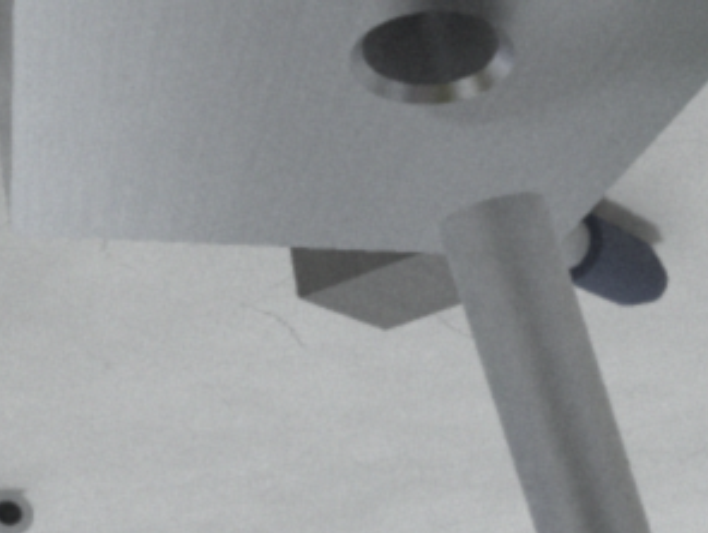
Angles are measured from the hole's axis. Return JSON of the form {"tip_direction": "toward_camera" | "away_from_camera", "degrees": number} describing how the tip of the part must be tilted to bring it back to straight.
{"tip_direction": "away_from_camera", "degrees": 11}

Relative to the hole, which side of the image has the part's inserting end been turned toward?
Left

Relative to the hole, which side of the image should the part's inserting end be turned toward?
Right

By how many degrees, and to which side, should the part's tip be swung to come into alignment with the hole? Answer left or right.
8 degrees, right

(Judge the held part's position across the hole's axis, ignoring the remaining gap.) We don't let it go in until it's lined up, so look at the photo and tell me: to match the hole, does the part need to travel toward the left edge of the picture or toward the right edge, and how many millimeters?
Toward the left edge, 3 mm

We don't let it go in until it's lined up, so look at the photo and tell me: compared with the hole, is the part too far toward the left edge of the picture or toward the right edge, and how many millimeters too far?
Toward the right edge, 3 mm

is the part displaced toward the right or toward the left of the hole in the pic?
toward the right

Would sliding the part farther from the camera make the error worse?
Yes

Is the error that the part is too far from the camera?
Yes
